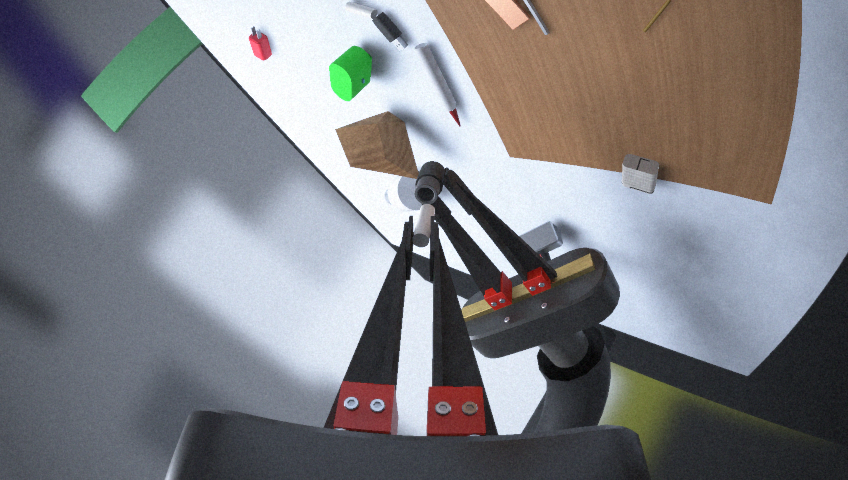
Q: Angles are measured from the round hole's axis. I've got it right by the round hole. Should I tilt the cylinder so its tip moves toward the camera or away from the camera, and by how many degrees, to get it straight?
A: Tip toward the camera, 3°
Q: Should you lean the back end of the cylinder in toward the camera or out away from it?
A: away
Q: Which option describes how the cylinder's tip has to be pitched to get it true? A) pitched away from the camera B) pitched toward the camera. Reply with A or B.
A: B
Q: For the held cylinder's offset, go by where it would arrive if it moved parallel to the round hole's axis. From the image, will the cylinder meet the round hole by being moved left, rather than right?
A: Yes
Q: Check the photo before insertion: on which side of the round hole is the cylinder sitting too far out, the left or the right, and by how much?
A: The right, 3.9 mm
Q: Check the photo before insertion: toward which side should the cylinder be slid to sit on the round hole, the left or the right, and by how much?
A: The left, 3.9 mm
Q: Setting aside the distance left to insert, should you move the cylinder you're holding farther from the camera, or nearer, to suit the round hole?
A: Nearer
